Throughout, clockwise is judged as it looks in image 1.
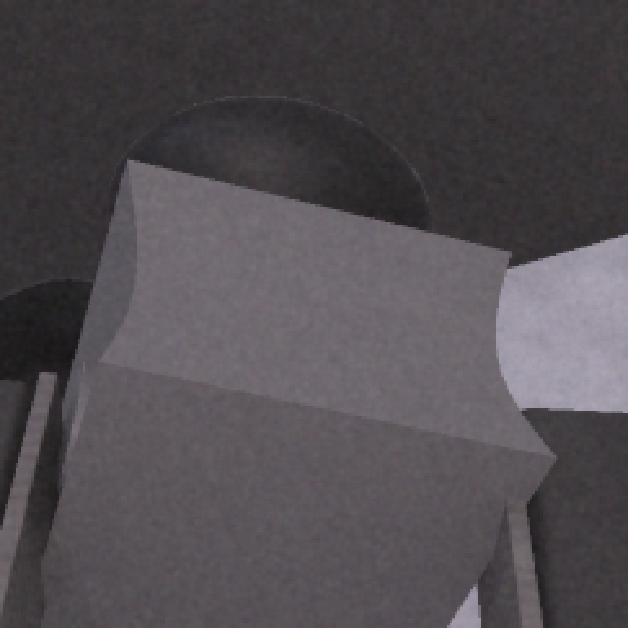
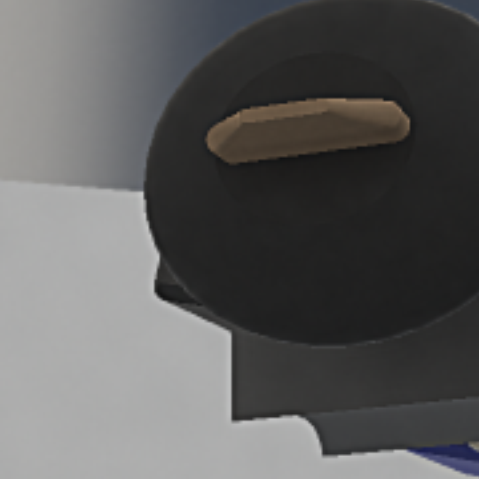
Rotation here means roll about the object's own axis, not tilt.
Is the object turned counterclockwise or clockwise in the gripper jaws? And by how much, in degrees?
clockwise, 14°

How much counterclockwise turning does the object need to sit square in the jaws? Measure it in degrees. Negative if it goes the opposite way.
+14
